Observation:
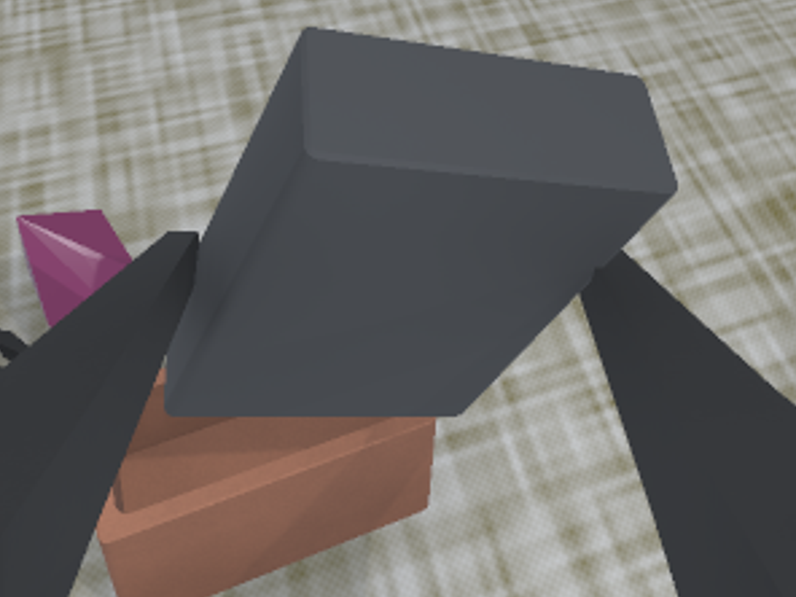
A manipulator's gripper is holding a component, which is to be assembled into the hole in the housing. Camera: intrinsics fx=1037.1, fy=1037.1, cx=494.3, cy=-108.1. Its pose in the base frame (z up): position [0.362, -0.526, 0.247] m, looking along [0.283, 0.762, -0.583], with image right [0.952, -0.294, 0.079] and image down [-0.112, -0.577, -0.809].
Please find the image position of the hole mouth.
[261, 405]
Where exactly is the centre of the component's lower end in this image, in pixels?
[320, 358]
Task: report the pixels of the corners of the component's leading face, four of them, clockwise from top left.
[173, 301], [448, 312], [461, 413], [166, 414]
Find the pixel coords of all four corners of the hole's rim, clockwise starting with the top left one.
[102, 402], [383, 312], [417, 408], [116, 518]
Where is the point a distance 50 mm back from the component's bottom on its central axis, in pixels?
[417, 222]
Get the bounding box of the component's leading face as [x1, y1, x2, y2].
[166, 301, 461, 414]
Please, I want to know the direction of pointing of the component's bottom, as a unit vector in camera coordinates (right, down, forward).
[-0.41, 0.70, 0.59]
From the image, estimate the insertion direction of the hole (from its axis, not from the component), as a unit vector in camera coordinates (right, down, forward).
[-0.08, 0.81, 0.58]
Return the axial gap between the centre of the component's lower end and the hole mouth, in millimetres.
21.3 mm
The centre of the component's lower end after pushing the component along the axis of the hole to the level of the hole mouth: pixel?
[322, 416]
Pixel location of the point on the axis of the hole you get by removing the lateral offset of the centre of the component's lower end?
[255, 347]
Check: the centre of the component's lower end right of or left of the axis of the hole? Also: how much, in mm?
right, 11.7 mm
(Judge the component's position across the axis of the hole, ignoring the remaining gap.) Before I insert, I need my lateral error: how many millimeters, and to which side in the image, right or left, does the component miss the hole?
11.7 mm, right
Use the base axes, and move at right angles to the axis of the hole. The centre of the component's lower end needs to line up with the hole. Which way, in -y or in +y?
+y
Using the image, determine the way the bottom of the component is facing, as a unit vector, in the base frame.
[-0.30, 0.16, -0.94]
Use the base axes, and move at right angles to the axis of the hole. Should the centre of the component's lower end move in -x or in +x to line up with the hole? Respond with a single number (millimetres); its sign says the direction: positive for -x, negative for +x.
11.3
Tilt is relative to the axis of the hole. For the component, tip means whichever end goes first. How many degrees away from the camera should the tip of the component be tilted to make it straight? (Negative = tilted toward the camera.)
-8°
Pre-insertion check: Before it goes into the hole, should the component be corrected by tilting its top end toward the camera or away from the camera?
Its top end should be tilted 8° away from the camera.
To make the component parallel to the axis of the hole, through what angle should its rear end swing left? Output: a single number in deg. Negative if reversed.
18
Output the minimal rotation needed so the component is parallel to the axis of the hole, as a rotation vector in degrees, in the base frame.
[-9, -18, 0]
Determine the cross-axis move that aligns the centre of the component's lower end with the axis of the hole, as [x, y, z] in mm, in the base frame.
[-11.3, 5.3, 0.0]
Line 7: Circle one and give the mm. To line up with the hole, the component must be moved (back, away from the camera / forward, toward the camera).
Back, away from the camera, 4.4 mm
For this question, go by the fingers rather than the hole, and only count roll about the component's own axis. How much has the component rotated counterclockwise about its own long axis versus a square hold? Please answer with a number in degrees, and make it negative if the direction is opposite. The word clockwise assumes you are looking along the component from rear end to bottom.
7
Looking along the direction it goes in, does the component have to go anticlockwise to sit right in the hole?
Yes
